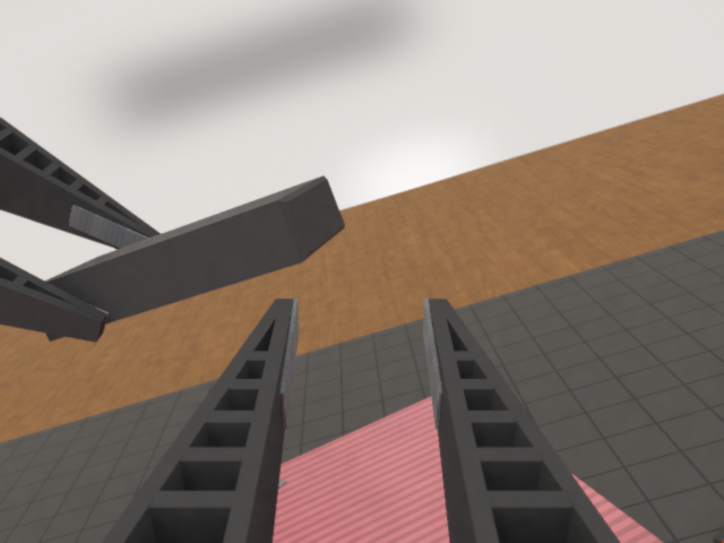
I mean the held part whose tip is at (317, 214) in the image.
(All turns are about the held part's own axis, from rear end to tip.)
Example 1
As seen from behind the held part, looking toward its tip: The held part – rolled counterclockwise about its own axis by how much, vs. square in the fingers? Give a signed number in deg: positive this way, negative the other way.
+16
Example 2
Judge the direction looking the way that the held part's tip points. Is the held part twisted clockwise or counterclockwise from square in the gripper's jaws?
Counterclockwise
